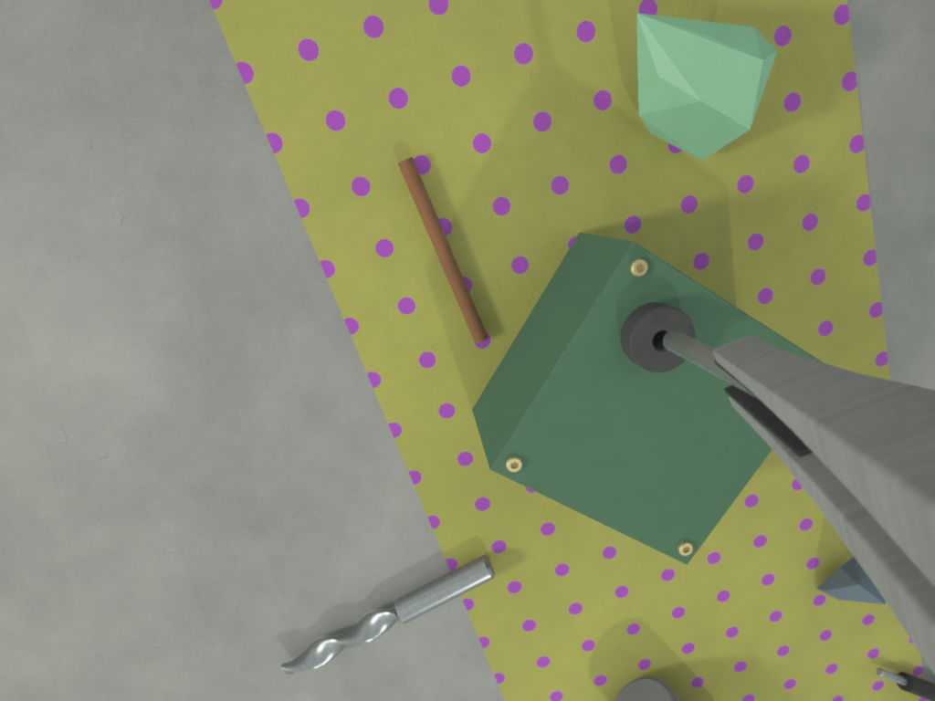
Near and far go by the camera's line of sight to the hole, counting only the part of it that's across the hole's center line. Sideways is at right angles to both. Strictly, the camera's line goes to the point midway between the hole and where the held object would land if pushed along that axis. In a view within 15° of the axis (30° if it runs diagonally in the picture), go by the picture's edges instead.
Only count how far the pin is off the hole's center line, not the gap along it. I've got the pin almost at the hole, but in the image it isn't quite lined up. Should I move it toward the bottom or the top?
bottom
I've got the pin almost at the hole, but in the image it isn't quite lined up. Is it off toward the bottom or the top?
top
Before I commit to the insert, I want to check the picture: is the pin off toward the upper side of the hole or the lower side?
It's off toward the upper side in the picture.
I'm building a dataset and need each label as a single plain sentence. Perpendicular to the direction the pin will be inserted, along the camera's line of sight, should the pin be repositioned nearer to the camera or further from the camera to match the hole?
It should be repositioned further from the camera.
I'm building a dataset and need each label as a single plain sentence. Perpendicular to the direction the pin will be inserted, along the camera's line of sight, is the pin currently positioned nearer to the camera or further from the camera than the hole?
It is positioned nearer to the camera.
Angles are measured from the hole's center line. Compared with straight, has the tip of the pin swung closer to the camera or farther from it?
farther
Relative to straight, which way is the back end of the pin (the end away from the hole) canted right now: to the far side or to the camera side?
Camera side
